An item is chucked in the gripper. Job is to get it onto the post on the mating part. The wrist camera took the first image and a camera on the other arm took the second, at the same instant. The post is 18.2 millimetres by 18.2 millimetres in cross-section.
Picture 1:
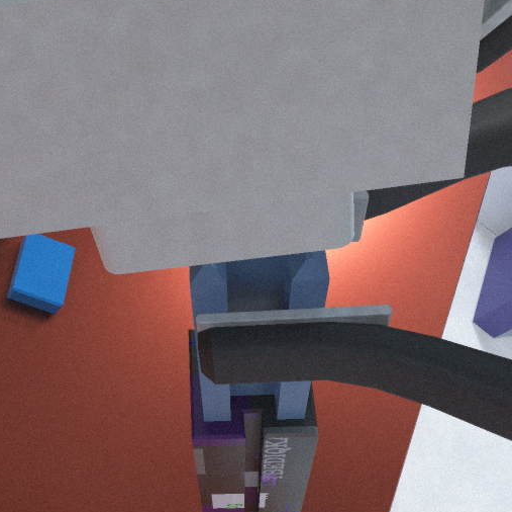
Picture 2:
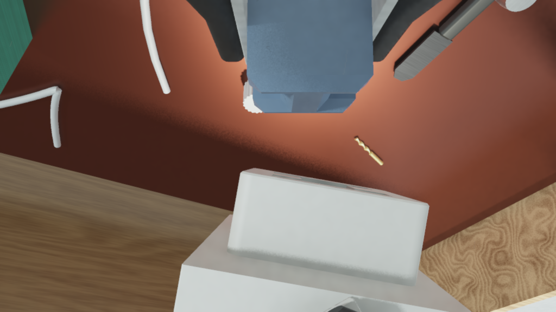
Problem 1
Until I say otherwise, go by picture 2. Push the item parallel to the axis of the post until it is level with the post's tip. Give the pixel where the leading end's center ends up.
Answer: [324, 109]
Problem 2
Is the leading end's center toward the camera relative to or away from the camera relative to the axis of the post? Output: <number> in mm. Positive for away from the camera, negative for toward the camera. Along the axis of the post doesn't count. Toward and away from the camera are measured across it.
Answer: +4.7
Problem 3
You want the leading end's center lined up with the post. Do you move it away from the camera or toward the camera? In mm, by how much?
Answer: Toward, 4.7 mm
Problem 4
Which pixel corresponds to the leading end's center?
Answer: [325, 182]
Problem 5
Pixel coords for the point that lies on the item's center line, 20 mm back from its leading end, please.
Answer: [305, 297]
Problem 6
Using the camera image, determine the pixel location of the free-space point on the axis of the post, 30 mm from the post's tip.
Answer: [307, 290]
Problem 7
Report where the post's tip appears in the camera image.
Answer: [306, 103]
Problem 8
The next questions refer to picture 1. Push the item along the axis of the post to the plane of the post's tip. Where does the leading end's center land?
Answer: [223, 241]
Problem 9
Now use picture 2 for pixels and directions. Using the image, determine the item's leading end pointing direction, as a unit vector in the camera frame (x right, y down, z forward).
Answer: [0.17, -0.99, 0.01]
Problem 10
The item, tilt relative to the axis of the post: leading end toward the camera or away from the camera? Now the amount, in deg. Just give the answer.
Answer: Toward, 5.1 degrees
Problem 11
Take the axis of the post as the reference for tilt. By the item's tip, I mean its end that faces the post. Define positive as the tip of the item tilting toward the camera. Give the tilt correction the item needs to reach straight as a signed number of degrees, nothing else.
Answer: -5.1
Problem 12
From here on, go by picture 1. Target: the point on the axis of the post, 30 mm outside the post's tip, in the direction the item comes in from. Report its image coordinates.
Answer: [258, 45]
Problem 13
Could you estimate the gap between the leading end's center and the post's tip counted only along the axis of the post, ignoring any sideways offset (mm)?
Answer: 12.8 mm
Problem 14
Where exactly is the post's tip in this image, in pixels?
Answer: [254, 217]
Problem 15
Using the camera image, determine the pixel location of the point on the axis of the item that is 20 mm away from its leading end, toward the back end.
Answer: [194, 32]
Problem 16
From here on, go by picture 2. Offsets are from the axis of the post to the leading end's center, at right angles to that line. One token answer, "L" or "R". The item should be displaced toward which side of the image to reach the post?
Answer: L
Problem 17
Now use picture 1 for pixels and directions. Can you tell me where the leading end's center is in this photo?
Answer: [221, 180]
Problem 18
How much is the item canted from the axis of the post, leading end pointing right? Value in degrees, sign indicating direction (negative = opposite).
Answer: +6.6
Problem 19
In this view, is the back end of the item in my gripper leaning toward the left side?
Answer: Yes
